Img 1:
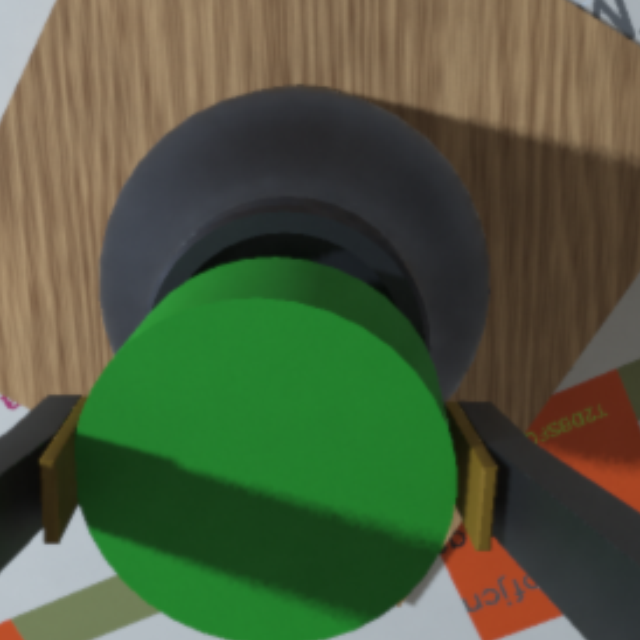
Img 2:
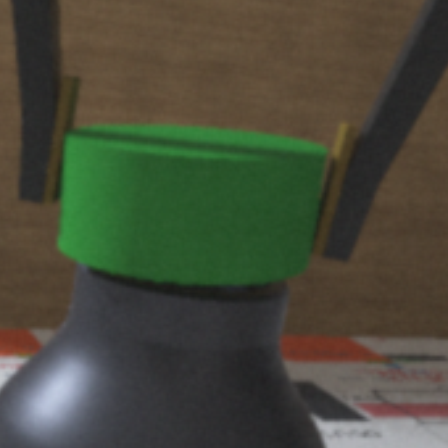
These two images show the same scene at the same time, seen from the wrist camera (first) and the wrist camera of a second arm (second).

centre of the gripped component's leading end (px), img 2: (181, 252)
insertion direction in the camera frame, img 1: [0.05, -0.27, 0.96]
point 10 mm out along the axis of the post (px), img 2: (190, 229)
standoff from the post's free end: 6 mm
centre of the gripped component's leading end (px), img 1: (277, 415)
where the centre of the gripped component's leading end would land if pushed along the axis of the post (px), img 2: (177, 276)
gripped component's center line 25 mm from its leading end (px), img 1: (261, 479)
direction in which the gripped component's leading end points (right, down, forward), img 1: [0.10, -0.30, 0.95]
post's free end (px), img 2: (183, 268)
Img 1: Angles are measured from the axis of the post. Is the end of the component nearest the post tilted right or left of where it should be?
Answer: right
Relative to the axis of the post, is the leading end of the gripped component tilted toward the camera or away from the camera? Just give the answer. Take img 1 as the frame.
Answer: toward
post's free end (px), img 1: (284, 350)
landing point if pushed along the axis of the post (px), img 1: (279, 404)
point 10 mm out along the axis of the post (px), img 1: (282, 367)
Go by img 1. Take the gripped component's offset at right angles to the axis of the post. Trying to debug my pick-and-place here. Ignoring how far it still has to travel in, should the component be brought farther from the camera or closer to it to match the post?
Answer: Closer
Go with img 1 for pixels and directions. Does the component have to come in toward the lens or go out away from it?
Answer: in
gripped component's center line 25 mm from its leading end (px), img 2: (193, 146)
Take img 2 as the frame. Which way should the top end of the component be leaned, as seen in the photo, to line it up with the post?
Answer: Right
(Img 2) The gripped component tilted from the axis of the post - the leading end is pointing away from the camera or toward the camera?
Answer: away
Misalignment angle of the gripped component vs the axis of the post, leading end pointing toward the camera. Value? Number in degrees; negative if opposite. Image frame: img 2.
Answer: -2
